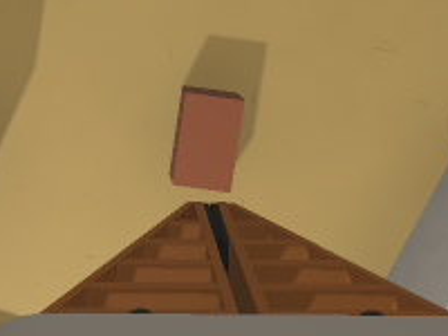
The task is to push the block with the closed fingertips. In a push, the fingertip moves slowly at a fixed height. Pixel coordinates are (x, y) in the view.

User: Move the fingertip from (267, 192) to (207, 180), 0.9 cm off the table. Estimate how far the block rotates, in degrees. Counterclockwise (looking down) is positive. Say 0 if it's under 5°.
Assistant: -34
